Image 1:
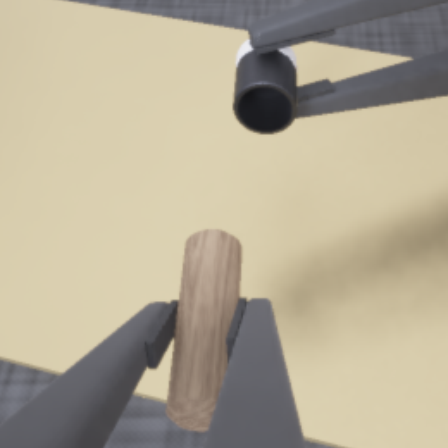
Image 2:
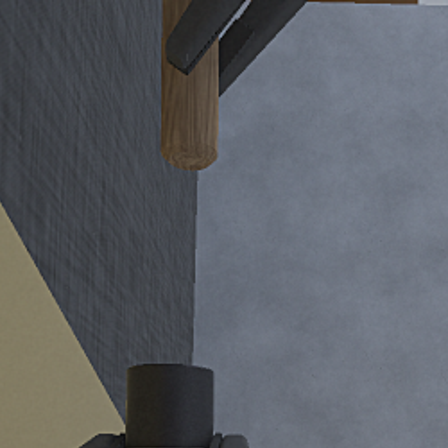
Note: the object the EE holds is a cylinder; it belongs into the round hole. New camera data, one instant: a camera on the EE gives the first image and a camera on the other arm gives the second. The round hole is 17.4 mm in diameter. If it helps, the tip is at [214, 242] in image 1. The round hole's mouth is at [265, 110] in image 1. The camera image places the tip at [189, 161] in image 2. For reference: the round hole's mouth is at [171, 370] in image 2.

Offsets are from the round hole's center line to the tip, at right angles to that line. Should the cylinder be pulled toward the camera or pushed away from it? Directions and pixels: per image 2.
pulled

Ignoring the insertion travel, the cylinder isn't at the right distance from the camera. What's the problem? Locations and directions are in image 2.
It's too far from the camera.

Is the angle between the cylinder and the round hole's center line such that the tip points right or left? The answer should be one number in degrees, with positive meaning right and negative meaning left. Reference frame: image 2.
+1

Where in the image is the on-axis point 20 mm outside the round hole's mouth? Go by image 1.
[263, 152]

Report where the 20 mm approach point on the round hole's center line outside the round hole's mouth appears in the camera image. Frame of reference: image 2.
[172, 287]

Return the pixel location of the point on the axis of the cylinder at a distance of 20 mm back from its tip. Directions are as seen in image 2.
[190, 87]

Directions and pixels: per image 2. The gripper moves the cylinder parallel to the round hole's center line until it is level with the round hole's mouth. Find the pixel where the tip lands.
[185, 377]

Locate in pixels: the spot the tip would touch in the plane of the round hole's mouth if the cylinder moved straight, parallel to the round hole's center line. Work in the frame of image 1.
[226, 106]
